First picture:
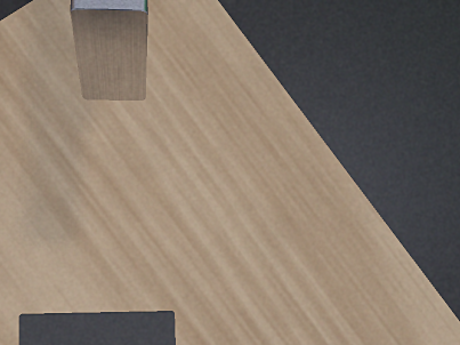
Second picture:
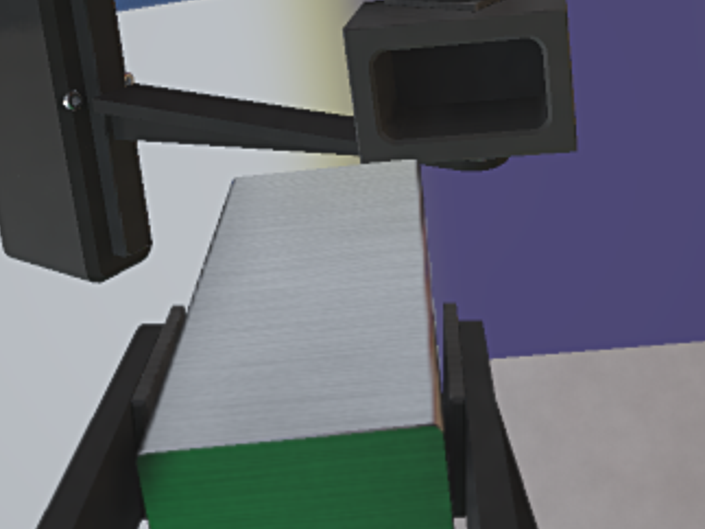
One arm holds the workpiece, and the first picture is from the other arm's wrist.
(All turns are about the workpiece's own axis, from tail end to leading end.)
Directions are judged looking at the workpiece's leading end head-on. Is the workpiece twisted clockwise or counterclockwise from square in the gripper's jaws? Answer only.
Clockwise

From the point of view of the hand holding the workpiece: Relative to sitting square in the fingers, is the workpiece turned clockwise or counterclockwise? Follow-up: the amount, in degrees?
Counterclockwise, 5 deg

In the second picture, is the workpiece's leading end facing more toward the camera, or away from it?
Away

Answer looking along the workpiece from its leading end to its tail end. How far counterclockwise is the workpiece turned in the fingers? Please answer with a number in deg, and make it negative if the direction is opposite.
-5

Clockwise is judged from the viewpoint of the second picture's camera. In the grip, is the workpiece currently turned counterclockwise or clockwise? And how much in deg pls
Counterclockwise, 5 deg
